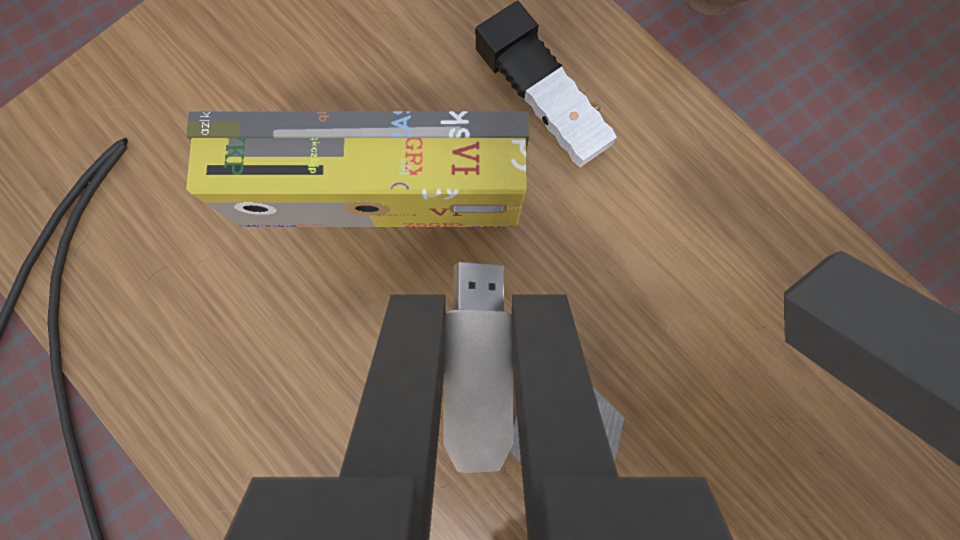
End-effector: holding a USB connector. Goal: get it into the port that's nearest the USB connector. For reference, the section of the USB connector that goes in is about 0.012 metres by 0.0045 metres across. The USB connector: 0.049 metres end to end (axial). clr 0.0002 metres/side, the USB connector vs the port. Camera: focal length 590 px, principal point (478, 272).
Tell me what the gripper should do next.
Twist the USB connector 21 degrees counterclockwise, as seen from its tail end. Then guide it straight in.
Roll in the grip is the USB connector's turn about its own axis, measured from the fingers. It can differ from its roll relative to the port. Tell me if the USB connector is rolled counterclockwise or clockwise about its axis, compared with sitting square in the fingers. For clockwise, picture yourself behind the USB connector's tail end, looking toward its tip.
clockwise
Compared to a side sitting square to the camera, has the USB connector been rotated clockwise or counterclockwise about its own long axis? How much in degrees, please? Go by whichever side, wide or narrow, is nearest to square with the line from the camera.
21 degrees clockwise
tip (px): (478, 265)
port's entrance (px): (478, 208)
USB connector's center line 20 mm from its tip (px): (478, 345)
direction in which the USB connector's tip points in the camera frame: [0.00, -0.98, 0.19]
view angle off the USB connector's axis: 78 degrees
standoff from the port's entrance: 1.46 cm
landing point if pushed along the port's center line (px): (478, 208)
